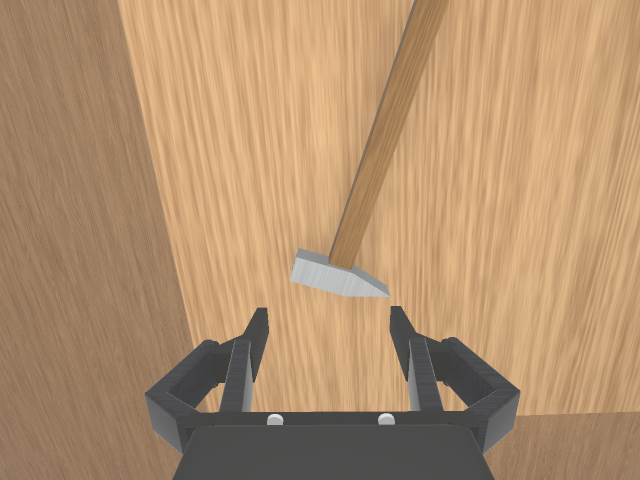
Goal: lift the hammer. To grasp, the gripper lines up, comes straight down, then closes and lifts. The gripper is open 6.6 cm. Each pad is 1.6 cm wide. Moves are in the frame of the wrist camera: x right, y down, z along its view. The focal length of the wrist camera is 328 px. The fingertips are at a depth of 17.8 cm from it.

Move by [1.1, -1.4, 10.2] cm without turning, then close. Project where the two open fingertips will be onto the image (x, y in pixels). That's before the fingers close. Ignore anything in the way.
[299, 274] and [377, 273]

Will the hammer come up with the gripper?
No

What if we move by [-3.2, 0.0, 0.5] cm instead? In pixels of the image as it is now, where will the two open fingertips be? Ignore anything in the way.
[211, 317] and [329, 316]

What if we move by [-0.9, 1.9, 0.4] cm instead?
[253, 353] and [373, 352]

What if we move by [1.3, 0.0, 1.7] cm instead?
[295, 313] and [406, 311]

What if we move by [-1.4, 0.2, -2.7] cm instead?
[229, 337] and [372, 336]

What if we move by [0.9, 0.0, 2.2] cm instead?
[288, 311] and [396, 310]

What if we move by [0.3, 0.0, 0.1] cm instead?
[273, 319] and [394, 318]

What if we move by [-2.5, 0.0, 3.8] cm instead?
[239, 306] and [339, 304]
